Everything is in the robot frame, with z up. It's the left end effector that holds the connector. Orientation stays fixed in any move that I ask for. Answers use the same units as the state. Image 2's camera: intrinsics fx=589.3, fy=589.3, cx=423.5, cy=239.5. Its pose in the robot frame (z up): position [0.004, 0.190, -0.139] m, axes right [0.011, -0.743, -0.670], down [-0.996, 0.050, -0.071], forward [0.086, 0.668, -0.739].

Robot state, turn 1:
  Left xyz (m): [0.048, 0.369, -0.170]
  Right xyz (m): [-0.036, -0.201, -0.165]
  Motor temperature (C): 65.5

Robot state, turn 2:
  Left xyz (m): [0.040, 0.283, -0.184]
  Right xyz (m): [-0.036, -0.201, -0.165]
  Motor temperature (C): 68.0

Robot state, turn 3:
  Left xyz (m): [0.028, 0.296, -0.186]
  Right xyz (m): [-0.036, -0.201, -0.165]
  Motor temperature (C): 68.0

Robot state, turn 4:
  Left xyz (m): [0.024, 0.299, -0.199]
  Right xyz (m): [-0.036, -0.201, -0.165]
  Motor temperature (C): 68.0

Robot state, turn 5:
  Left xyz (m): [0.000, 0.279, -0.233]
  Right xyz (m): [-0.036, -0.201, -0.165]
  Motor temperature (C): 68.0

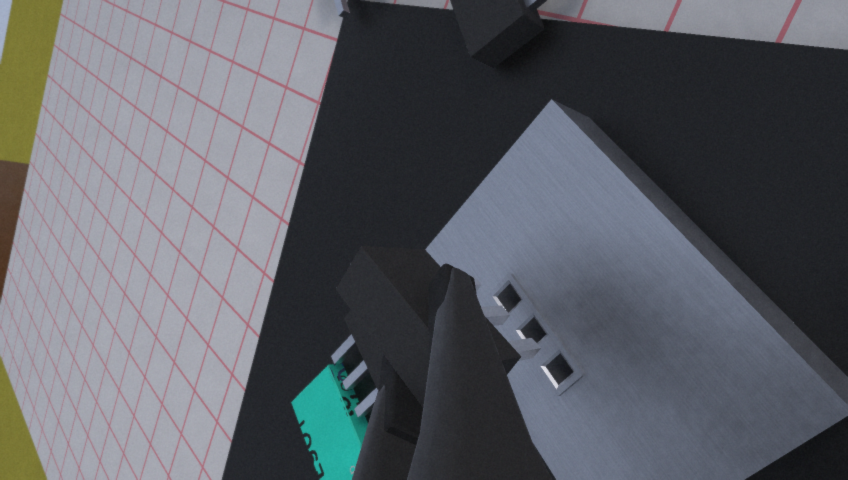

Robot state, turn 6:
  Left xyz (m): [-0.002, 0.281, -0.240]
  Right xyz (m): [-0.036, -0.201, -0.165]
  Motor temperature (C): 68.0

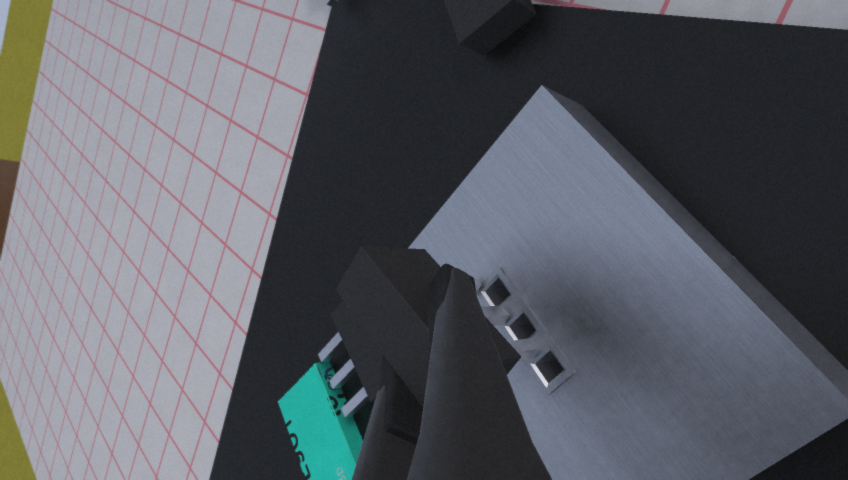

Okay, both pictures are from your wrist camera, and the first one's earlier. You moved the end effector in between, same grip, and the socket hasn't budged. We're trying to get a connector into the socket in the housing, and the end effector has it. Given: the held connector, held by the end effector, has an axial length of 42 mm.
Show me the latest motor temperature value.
68.0 C
